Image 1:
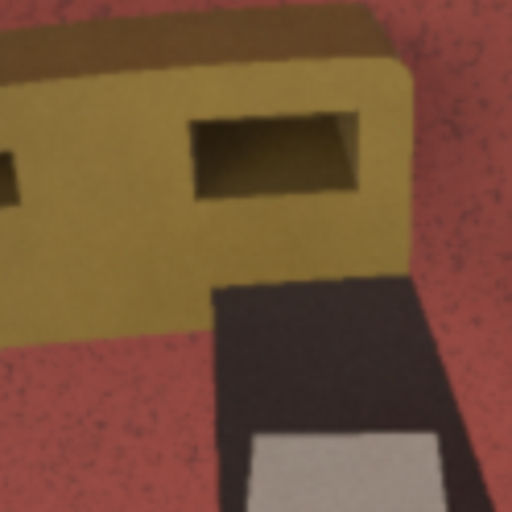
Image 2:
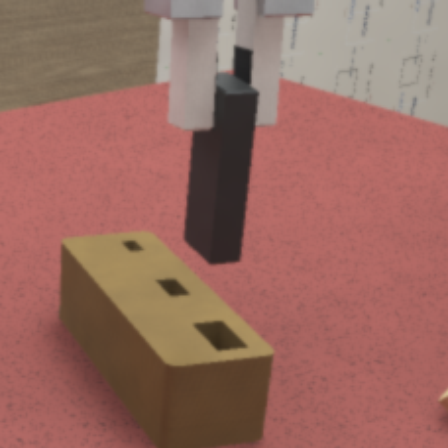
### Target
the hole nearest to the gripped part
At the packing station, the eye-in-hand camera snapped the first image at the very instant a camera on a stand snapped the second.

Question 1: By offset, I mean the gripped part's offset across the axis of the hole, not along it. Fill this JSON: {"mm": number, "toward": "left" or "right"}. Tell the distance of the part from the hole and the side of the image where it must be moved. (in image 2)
{"mm": 8.5, "toward": "right"}
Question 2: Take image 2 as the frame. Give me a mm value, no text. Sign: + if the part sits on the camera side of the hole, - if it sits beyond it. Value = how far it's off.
7.7
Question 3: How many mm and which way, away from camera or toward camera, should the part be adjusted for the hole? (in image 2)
7.7 mm away from the camera.
